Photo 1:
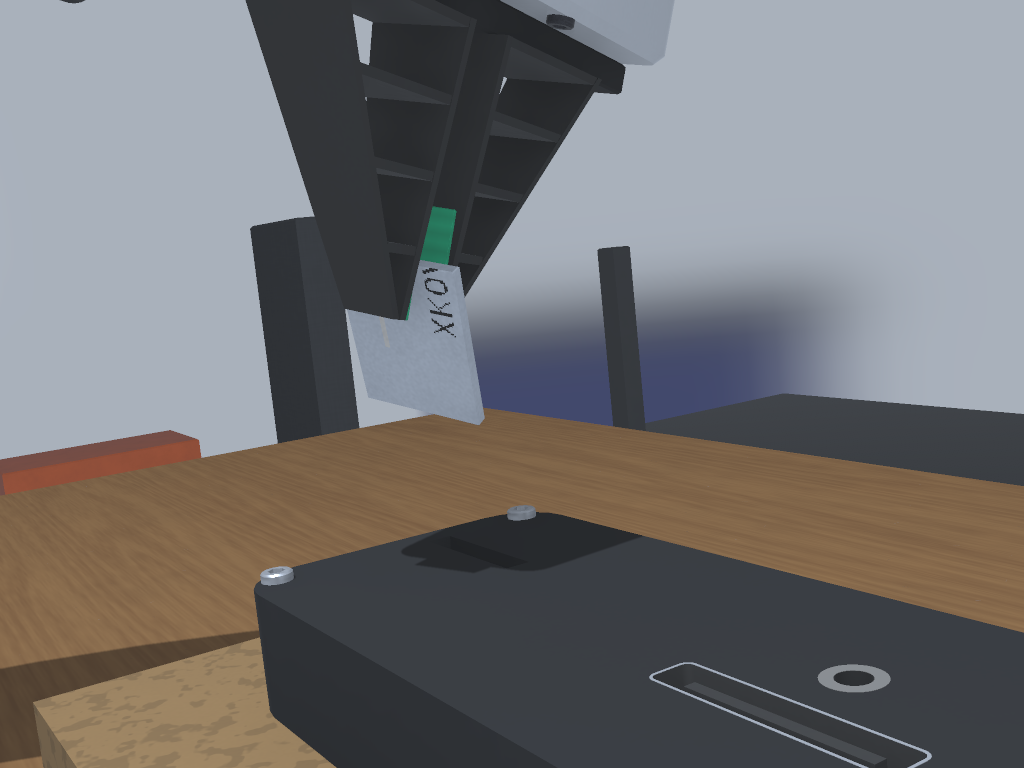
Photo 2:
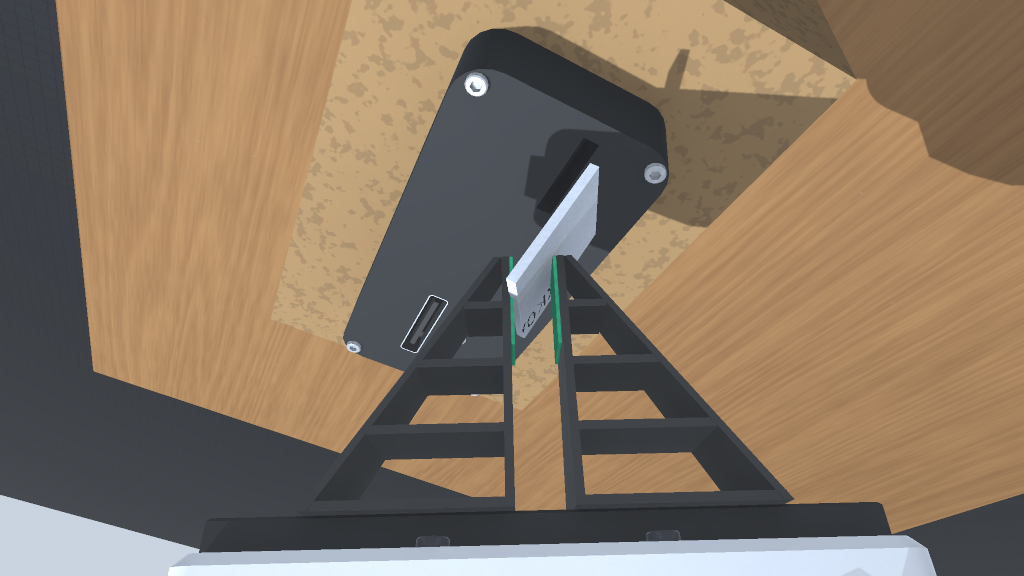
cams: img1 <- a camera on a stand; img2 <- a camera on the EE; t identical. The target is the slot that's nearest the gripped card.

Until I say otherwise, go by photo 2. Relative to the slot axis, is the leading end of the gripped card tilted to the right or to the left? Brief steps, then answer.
Leading end at (593, 200)
30 mm back along its center line: (521, 304)
If it were straight, that would be at (587, 301)
The difference has a component of 66.5 px to the left
At about 5.12 px/mm, that's 66.5 / 5.12 = 13.0 mm
Its tail end leans asin(13.0 / 30) = 26° that way, so its leading end points to the right
Final answer: right
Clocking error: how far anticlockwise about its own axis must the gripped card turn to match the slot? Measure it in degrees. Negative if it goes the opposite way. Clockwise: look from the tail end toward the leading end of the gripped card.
-25
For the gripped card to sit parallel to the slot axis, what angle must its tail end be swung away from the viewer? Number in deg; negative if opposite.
-15
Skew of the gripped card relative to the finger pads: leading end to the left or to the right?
right
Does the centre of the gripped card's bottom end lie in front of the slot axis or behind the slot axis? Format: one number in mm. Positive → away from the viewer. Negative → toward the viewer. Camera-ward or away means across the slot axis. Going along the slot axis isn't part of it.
-12.8
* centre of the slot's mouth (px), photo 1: (476, 551)
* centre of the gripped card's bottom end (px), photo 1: (425, 408)
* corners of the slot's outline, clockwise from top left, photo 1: (428, 541), (449, 536), (529, 561), (506, 568)
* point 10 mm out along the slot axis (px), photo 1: (470, 495)
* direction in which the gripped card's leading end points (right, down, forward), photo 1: [0.12, 0.80, 0.60]
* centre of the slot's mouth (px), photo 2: (565, 178)
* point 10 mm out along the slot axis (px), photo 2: (563, 202)
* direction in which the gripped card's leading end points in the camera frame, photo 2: [0.54, -0.75, 0.37]
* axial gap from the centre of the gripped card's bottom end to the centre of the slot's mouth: 24.2 mm
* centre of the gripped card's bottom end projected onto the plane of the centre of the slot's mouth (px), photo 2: (597, 138)
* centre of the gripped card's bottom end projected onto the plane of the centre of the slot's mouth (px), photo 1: (439, 536)
